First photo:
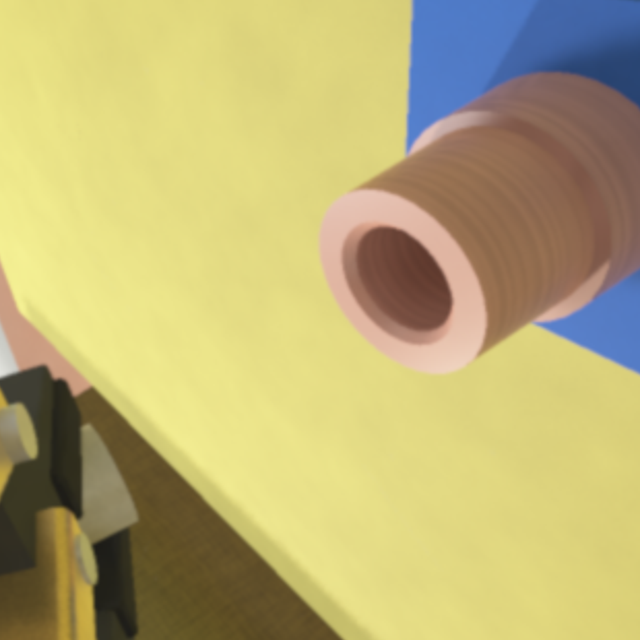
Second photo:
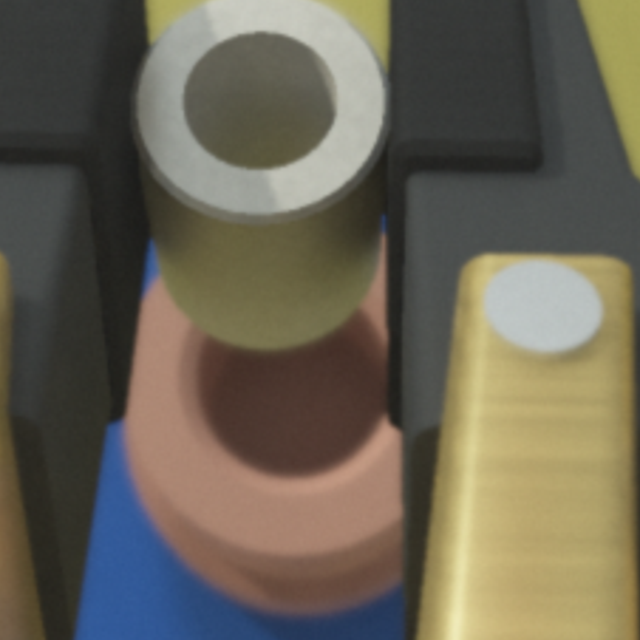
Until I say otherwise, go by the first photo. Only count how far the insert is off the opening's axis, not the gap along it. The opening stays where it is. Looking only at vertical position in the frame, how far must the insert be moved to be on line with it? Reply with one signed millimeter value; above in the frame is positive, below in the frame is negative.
+1.1 mm
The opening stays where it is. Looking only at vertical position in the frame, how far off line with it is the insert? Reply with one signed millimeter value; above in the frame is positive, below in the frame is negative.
-1.1 mm
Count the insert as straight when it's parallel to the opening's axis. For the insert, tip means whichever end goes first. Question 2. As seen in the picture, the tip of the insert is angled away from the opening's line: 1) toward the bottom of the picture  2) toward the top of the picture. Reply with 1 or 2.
1
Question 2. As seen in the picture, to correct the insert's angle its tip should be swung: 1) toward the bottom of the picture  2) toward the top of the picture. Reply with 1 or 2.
2
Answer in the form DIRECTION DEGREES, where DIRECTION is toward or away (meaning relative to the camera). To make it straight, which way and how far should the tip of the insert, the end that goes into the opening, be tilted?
away 6
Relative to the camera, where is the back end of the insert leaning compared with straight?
Away from the camera
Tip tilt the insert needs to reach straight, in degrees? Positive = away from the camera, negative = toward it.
+6°
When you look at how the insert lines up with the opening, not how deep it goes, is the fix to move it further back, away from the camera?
Yes
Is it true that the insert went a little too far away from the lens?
No
